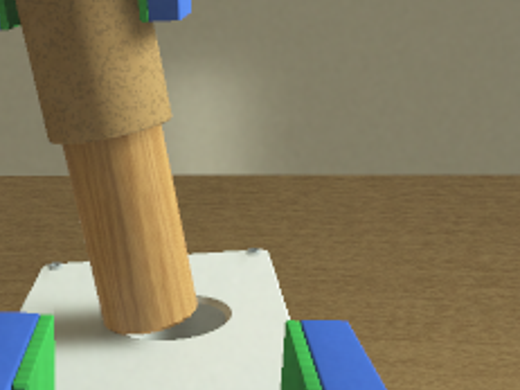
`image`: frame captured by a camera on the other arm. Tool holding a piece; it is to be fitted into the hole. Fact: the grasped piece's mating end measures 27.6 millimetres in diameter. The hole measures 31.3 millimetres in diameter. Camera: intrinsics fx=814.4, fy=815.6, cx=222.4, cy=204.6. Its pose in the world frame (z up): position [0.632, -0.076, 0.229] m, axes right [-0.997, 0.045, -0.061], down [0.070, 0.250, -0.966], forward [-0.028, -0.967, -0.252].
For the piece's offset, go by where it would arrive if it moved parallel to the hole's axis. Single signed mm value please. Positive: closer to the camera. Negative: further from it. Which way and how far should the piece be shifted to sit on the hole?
-4.9
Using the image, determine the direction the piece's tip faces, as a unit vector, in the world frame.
[-0.12, 0.01, -0.99]
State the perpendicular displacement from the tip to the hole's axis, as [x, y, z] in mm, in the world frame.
[-6.1, -5.2, 0.0]
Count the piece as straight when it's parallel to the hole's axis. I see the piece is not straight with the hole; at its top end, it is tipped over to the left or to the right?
It is tipped to the left.
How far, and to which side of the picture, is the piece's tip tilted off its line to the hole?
7° to the right
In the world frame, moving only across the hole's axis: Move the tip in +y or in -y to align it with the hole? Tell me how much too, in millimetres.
5.2 mm -y
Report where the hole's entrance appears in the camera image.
x=173, y=316
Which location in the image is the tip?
x=151, y=316
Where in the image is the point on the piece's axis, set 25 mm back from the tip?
x=134, y=235
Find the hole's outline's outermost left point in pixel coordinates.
x=121, y=321
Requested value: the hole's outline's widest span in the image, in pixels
105
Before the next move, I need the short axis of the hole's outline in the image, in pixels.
40
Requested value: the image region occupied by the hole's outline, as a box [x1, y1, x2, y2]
[121, 297, 225, 337]
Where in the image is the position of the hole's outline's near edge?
x=176, y=337
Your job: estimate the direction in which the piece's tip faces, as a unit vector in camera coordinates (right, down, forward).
[0.18, 0.95, 0.24]
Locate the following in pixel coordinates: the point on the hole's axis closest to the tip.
x=172, y=308
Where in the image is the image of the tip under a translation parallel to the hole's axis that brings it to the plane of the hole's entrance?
x=152, y=324
